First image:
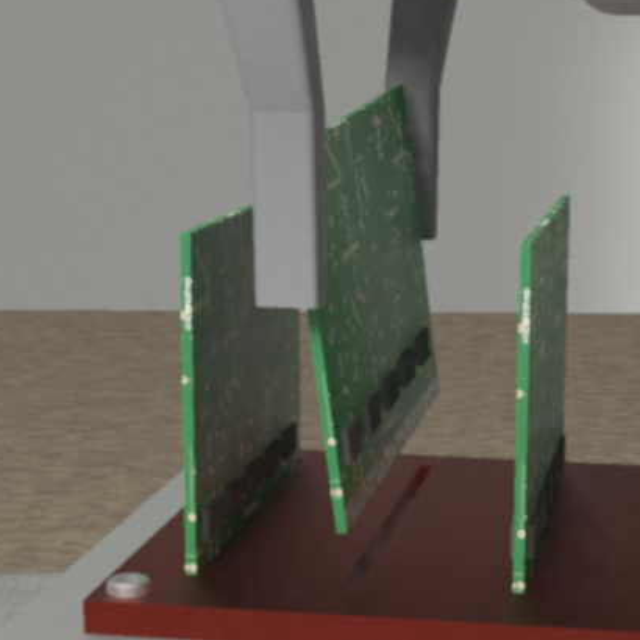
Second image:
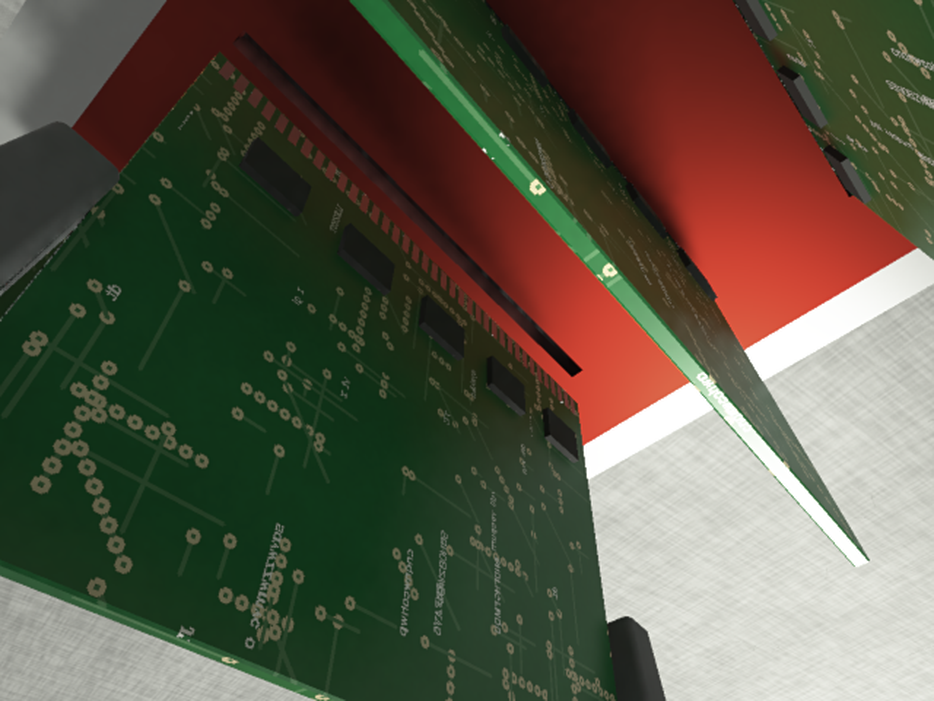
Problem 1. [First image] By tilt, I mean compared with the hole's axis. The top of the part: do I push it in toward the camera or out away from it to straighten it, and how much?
Out away from the camera, 3.9 degrees

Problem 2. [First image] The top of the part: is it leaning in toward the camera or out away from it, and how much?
In toward the camera, 3.9 degrees

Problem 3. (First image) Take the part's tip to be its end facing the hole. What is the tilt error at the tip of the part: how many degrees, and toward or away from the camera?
3.9° away from the camera

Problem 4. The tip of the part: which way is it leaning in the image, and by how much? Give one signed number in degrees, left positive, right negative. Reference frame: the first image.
-7.2°
